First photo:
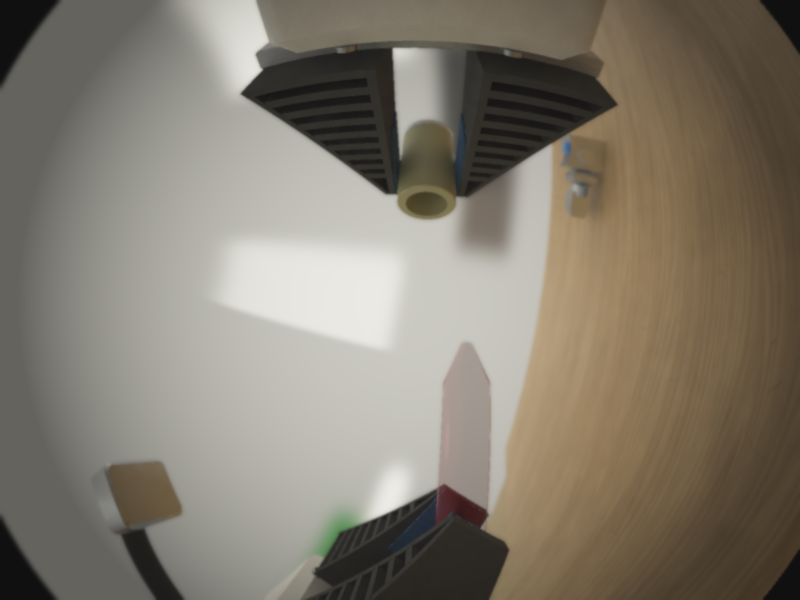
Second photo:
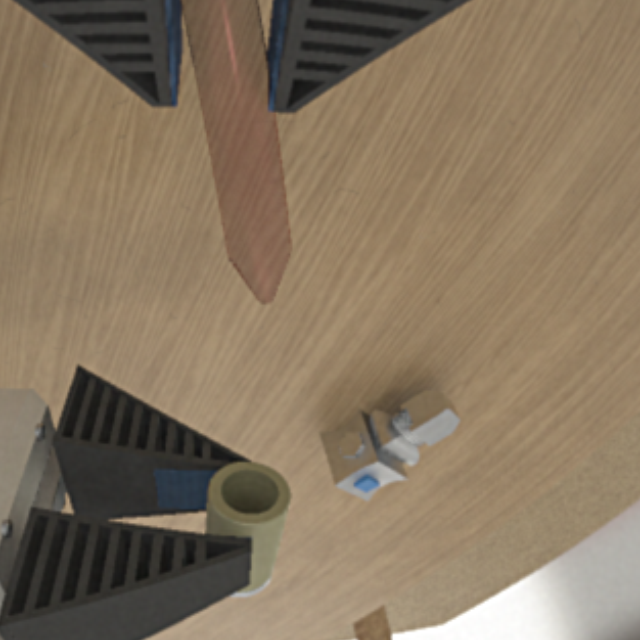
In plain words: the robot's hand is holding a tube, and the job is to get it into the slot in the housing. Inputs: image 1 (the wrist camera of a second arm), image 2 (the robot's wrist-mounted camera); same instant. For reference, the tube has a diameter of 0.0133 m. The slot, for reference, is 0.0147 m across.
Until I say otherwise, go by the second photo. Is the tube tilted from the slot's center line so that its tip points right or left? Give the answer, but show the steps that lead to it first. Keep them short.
Tip at (266, 300)
50 mm back along its center line: (231, 67)
If it were straight, that would be at (287, 64)
The difference has a component of 55.3 px left
At about 5.61 px/mm, that's 55.3 / 5.61 = 9.9 mm
Its rear end leans asin(9.9 / 50) = 11° that way, so its tip points right
Answer: right

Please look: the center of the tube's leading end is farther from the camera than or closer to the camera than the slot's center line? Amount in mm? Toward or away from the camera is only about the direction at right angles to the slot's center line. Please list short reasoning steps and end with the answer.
The second photo: tip at (266, 300), slot at (249, 491)
The first photo: tip at (466, 343), slot at (426, 204)
Let g be the gap along the axis, d the offset away from the second photo's camera, and s the offset to the right in the second photo
s ≈ -2.0 mm
In the second photo it looks 40.5 mm out along the axis: 0.64 g + 0.77 d + 0.01 s = 40.5
In the first photo it looks 13.1 mm across the axis (right is positive): 0.99 d - 0.11 s = 13.1
Solving: g = 47.7 mm, d = 13.0 mm
Answer: farther, 13.0 mm
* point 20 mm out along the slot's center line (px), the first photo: (424, 255)
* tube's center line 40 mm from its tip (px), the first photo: (463, 485)
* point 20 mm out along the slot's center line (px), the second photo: (258, 435)
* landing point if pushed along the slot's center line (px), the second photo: (247, 453)
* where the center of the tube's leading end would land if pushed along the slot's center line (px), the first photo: (463, 205)

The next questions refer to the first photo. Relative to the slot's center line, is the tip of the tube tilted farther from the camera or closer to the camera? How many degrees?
farther, 12°

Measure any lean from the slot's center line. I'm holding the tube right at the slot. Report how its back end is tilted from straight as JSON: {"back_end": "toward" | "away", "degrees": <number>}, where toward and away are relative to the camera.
{"back_end": "toward", "degrees": 12}
